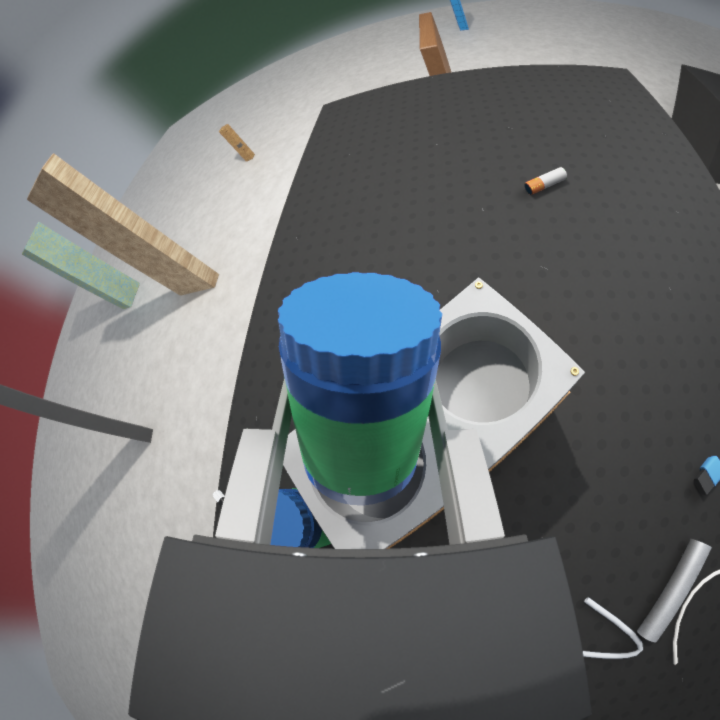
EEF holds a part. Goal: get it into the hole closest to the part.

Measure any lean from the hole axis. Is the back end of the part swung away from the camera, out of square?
No
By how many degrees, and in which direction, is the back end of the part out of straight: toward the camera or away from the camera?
7°, toward the camera
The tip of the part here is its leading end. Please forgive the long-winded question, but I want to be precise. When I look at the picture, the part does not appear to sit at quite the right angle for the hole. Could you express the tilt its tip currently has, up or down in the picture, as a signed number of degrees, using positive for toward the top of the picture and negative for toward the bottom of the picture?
-32°
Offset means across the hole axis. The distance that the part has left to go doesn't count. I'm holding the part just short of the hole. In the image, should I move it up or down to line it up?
down
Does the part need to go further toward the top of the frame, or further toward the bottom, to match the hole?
Further toward the bottom
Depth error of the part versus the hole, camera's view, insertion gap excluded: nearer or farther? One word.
nearer
